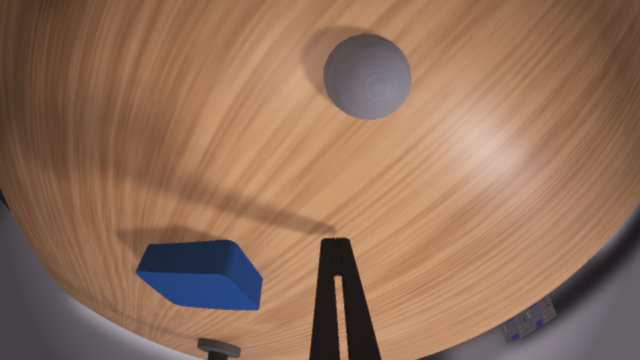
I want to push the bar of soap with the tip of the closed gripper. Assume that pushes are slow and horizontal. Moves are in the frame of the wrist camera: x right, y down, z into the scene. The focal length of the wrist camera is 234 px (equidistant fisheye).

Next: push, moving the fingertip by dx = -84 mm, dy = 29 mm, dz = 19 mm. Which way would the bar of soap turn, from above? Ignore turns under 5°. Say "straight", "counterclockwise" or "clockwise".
straight

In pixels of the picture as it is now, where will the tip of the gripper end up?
(216, 267)

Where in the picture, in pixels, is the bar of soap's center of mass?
(197, 278)
